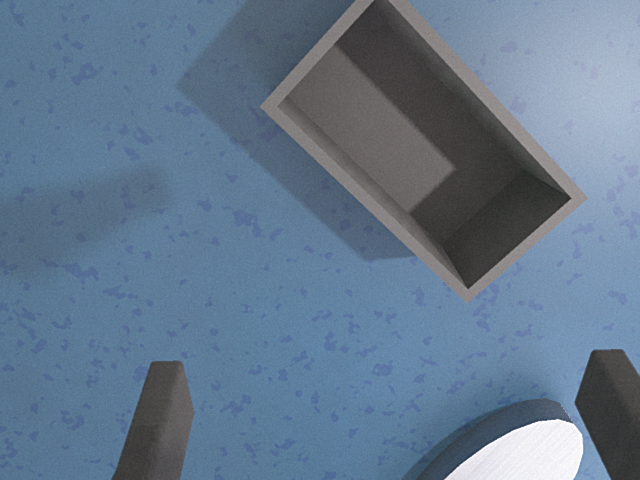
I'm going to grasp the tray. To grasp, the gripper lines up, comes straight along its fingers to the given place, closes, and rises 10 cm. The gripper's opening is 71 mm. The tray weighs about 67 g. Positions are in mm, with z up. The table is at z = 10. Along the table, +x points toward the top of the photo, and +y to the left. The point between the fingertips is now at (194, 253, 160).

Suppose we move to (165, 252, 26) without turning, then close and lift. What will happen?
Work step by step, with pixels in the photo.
Open fingertips: (266, 265) and (434, 260)
Their height above the table: 16 mm
Way in: a finger hits the tray at (466, 302).
Answer: A finger hits the tray on the way in.
